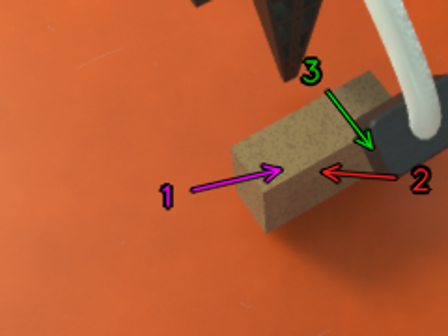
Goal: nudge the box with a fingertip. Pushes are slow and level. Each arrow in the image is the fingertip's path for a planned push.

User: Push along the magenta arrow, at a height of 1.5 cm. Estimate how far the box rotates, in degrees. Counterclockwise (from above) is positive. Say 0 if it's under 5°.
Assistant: 0
